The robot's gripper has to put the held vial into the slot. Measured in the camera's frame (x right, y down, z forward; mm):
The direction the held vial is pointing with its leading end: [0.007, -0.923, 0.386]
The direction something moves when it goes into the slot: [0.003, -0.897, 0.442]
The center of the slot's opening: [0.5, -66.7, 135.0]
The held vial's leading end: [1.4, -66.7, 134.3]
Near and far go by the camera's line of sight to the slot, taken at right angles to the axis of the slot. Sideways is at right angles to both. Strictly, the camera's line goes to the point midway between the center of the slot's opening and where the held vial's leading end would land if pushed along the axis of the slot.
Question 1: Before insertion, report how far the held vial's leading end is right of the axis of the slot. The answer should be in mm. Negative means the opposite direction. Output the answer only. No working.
+1

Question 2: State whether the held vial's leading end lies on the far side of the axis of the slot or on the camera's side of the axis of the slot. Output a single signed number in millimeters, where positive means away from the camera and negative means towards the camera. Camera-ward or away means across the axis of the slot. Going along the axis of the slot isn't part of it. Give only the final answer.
-1

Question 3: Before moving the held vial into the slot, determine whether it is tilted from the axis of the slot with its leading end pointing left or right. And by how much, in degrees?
0°

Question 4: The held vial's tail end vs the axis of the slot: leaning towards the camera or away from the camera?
away
